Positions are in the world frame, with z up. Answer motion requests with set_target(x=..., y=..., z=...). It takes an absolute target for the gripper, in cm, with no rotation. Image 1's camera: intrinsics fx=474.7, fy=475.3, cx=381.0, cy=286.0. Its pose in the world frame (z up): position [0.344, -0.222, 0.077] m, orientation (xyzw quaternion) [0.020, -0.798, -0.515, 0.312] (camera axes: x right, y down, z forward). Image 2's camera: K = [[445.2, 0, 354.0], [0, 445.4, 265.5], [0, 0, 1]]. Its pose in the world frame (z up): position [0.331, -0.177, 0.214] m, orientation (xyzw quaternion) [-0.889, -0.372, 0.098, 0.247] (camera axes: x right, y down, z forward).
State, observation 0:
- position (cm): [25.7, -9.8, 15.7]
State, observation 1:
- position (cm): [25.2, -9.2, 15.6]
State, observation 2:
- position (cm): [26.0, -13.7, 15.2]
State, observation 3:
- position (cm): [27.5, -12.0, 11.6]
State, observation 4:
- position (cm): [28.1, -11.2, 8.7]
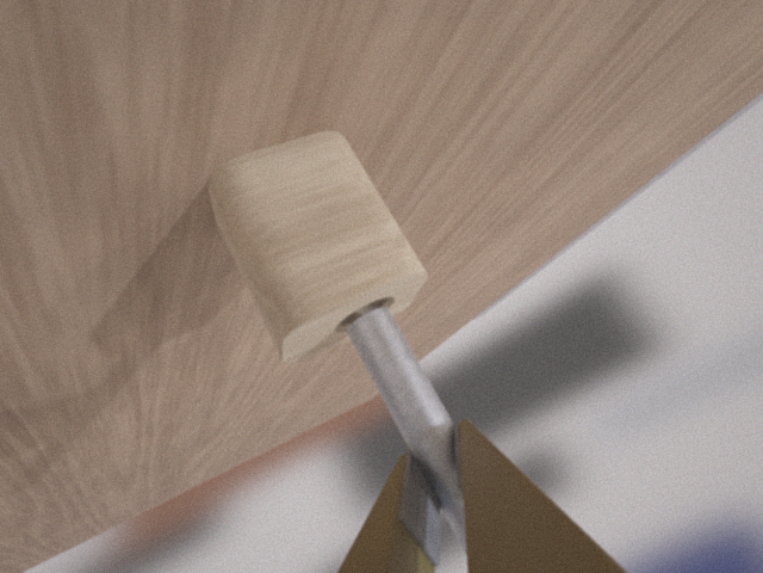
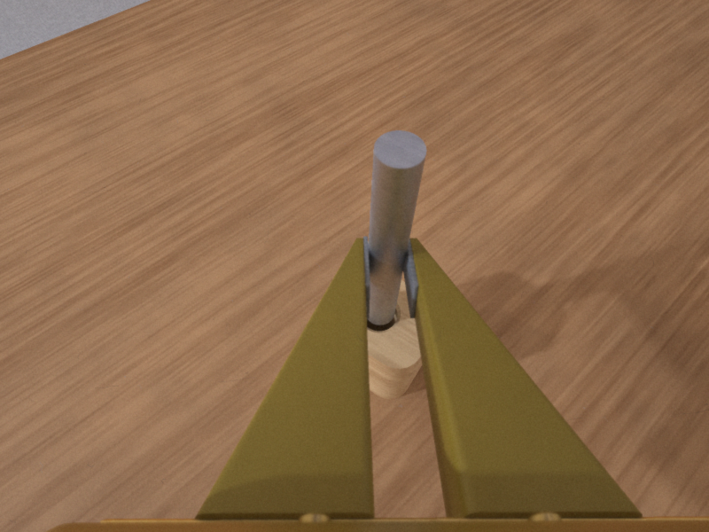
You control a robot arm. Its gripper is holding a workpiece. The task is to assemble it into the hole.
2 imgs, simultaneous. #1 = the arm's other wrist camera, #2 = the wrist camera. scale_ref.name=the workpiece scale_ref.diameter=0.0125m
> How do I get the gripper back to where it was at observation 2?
set_target(x=26.0, y=-13.7, z=15.2)
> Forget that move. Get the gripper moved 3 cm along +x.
set_target(x=31.1, y=-11.2, z=8.7)
